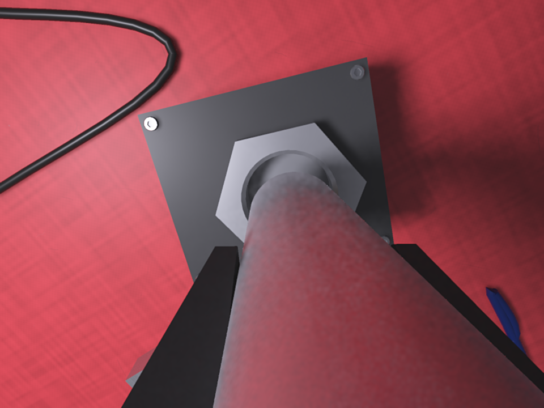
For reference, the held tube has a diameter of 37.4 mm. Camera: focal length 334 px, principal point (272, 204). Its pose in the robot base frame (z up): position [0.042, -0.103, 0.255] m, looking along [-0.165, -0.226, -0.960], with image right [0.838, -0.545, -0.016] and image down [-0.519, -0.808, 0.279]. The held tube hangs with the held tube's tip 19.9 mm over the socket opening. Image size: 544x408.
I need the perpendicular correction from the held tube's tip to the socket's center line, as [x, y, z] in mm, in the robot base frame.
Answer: [0.0, 2.4, 0.0]

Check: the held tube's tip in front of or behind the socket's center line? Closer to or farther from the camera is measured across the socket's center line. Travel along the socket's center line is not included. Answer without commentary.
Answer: behind

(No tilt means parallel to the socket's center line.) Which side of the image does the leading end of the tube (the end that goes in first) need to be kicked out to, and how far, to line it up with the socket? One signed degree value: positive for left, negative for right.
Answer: -2°

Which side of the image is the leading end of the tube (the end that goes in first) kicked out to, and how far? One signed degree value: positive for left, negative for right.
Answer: 2°

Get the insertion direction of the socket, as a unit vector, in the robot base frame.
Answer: [0.00, 0.00, -1.00]

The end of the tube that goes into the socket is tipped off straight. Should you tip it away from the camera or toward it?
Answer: toward

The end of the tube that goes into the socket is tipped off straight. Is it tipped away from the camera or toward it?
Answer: away
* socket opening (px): (289, 198)
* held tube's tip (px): (294, 216)
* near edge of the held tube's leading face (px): (288, 172)
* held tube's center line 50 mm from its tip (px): (309, 263)
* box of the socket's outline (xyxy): [245, 154, 334, 239]
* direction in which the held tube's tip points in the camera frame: [-0.02, -0.23, 0.97]
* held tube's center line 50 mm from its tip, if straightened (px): (303, 272)
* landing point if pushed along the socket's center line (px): (292, 202)
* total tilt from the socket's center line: 4 degrees
